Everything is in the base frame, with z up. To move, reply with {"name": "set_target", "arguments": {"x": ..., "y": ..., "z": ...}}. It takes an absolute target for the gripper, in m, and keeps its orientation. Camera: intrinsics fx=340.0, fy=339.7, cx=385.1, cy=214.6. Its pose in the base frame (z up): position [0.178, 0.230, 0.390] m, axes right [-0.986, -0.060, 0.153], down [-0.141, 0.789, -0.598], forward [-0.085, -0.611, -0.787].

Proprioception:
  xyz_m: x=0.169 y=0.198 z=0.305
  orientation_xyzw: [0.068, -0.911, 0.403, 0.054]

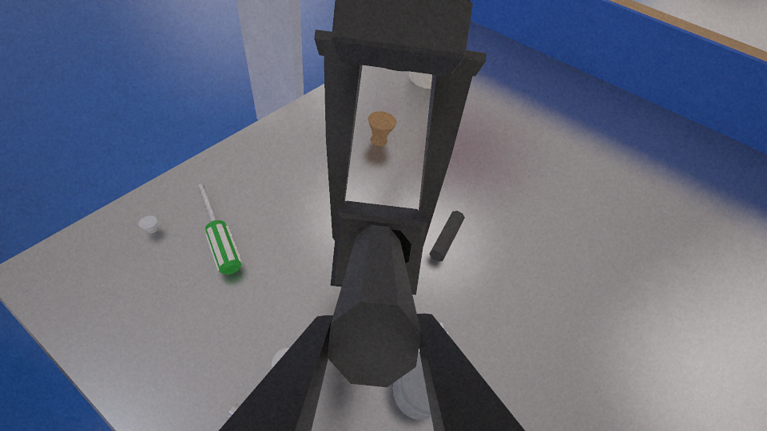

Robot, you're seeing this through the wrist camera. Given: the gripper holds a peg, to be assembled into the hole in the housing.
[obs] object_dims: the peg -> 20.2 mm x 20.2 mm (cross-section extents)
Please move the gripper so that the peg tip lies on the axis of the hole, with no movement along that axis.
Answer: {"name": "set_target", "arguments": {"x": 0.163, "y": 0.199, "z": 0.304}}
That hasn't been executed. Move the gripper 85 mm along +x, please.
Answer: {"name": "set_target", "arguments": {"x": 0.254, "y": 0.198, "z": 0.305}}
